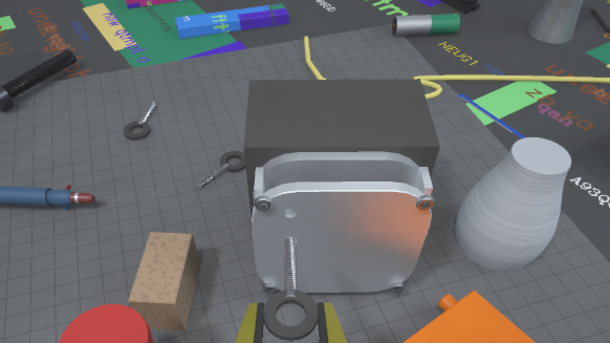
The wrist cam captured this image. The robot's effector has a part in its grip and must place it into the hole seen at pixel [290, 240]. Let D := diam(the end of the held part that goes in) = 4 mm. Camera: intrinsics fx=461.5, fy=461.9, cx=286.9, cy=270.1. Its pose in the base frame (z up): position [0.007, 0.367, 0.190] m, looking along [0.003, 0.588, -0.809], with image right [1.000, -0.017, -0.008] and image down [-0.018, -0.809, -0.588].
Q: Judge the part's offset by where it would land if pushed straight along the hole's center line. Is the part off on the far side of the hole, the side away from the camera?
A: No
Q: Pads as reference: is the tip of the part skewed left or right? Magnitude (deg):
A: 0°
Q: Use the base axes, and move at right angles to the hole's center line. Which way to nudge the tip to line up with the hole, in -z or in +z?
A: -z
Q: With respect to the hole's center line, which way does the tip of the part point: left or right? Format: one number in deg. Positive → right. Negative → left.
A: 0
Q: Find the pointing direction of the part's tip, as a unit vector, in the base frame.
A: [0.01, 1.00, 0.01]
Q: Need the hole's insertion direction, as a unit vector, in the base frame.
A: [0.02, 1.00, 0.00]
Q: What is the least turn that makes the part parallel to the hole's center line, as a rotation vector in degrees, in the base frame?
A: [-1, 0, 0]
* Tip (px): (289, 240)
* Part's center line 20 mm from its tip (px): (290, 289)
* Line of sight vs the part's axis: 51°
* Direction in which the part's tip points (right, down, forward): [-0.01, -0.82, 0.58]
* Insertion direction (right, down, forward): [0.00, -0.81, 0.59]
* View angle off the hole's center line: 50°
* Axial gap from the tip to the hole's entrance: 19.3 mm
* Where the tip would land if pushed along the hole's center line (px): (289, 199)
